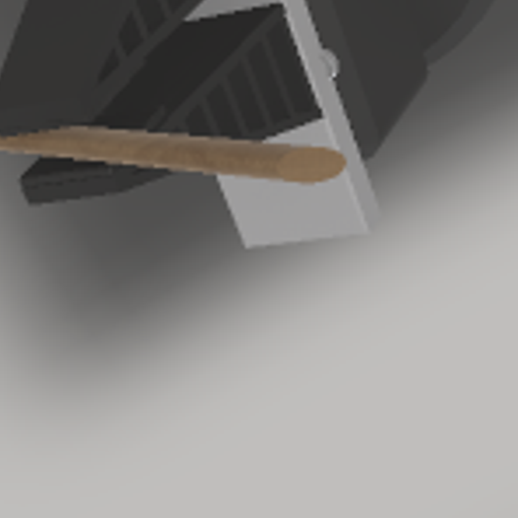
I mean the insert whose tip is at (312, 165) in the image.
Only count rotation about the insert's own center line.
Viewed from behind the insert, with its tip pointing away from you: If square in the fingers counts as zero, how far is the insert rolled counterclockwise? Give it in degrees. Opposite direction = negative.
29
